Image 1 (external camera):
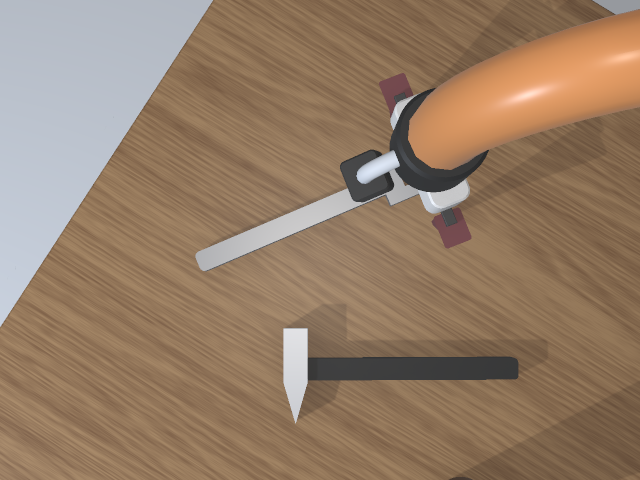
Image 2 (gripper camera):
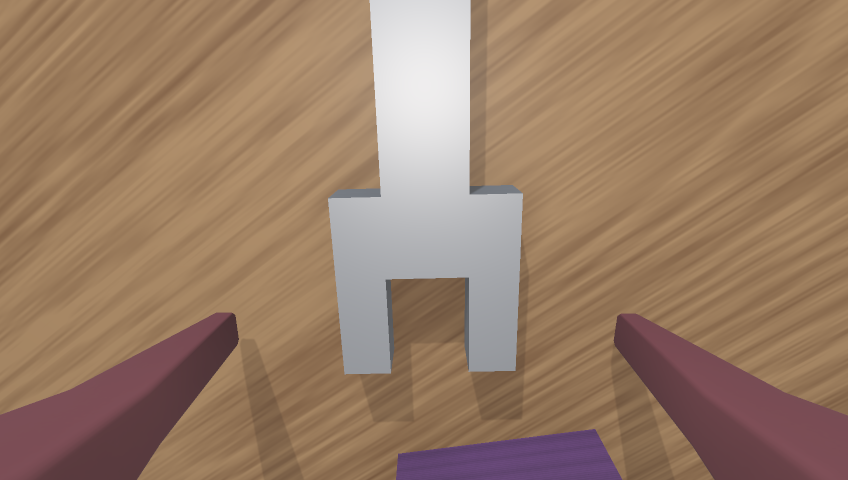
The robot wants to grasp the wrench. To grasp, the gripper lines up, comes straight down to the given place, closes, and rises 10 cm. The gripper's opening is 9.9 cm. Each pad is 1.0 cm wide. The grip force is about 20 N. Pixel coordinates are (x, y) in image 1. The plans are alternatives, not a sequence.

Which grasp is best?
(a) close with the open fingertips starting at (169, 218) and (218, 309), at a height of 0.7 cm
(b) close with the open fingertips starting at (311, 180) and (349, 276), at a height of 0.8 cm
(b)

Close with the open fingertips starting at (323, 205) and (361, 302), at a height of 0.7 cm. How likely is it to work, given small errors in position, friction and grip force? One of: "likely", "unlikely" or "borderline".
unlikely

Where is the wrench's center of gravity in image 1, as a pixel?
(322, 210)

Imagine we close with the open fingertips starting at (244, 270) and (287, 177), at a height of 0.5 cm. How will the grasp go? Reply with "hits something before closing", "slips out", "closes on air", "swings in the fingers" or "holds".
swings in the fingers

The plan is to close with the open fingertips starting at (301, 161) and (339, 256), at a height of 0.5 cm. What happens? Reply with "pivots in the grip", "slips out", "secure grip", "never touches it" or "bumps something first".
secure grip

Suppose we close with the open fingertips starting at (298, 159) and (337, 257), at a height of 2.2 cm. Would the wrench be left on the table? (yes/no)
yes

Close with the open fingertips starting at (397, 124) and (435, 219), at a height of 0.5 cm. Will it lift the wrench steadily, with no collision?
No.

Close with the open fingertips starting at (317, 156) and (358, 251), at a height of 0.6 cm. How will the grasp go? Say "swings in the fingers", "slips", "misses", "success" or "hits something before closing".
success

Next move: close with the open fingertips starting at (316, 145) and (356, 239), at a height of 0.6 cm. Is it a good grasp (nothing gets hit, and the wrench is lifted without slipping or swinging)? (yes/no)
yes
